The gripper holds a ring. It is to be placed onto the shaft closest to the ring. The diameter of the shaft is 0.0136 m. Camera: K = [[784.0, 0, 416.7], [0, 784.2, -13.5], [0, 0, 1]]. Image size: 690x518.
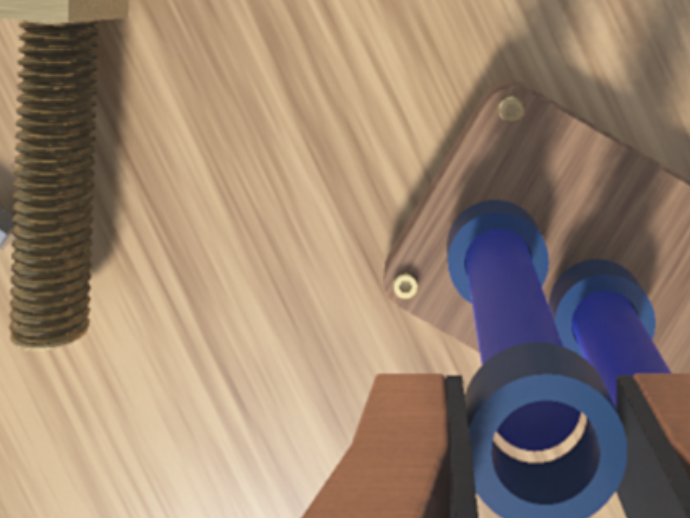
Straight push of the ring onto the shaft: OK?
Yes. It's lined up and straight, so push it straight on.
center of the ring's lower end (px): (536, 413)
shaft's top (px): (535, 406)
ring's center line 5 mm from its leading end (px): (541, 436)
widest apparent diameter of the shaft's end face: 94 px
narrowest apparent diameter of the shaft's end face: 90 px
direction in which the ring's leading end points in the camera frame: [0.00, -0.06, 1.00]
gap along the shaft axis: 2.1 mm
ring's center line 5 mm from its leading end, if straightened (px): (541, 435)
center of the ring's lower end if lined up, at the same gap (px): (537, 415)
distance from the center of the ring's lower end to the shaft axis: 0.3 mm
